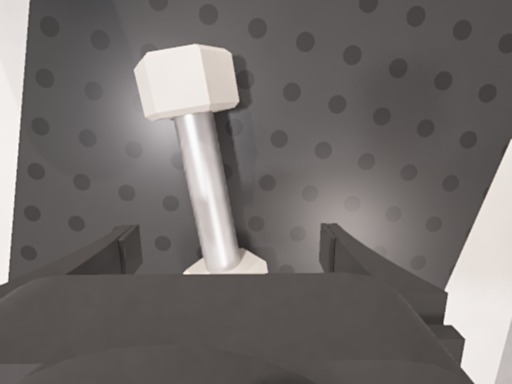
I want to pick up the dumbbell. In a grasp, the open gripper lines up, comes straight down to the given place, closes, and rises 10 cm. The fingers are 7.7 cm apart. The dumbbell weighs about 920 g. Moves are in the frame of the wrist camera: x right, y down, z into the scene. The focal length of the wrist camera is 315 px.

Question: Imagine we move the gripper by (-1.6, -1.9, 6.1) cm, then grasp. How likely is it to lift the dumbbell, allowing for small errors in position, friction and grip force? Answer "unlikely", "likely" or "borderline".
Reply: unlikely
